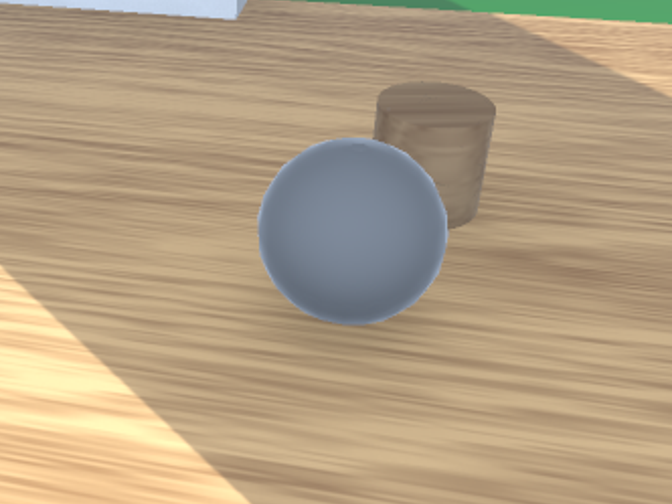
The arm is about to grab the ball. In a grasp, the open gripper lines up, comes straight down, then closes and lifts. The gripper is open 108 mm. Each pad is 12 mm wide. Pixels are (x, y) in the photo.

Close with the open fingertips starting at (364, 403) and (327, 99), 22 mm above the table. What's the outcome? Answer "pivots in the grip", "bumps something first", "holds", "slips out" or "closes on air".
holds
